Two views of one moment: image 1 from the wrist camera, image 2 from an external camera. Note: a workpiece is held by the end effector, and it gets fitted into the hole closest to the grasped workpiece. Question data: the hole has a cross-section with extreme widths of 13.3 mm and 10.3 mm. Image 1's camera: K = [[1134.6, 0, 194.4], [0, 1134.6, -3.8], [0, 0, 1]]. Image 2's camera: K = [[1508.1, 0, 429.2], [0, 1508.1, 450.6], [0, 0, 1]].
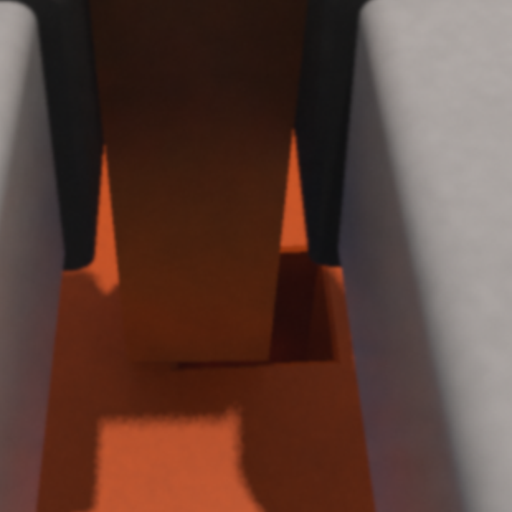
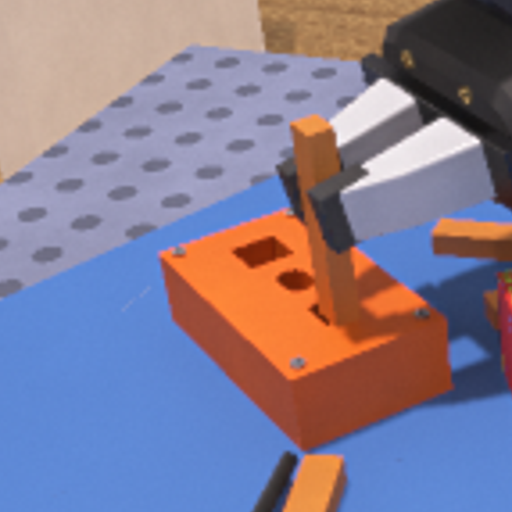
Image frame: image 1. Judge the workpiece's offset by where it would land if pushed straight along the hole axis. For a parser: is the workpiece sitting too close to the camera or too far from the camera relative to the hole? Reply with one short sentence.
It is too close to the camera.
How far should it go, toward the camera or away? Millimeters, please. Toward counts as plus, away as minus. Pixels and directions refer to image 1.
-1 mm
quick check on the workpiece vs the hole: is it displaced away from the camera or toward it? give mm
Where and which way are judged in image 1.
toward the camera, 1 mm
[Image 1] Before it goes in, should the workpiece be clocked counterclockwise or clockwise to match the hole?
counterclockwise
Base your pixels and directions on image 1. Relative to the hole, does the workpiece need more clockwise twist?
No.
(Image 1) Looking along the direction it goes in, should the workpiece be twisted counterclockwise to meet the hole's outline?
Yes.
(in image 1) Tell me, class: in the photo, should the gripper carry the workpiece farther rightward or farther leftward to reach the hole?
It should carry it farther rightward.
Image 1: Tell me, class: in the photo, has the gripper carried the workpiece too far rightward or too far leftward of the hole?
It has carried it too far leftward.
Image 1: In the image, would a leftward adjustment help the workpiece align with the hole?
No
